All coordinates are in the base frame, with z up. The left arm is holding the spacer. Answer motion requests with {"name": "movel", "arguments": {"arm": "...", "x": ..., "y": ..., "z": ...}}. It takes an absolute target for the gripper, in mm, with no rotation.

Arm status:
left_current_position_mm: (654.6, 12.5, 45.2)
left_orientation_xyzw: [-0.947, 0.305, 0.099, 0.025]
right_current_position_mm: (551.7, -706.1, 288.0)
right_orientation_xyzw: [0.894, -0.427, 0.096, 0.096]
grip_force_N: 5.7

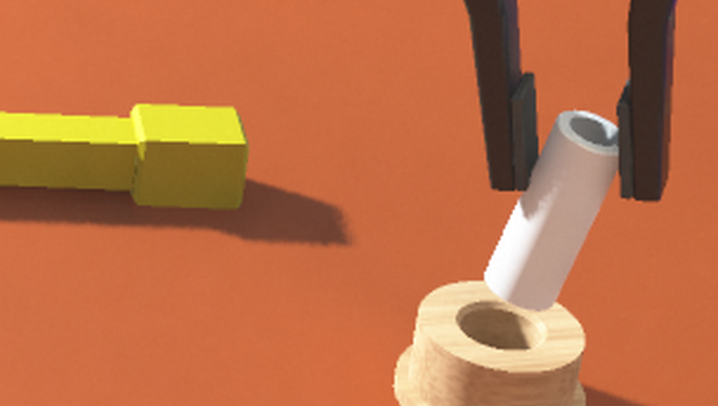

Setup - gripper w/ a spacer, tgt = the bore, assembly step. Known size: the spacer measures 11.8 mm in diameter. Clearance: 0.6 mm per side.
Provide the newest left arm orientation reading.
[-0.947, 0.305, 0.099, 0.025]

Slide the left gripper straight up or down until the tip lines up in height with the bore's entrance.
{"name": "movel", "arguments": {"arm": "left", "x": 654.6, "y": 12.5, "z": 35.6}}
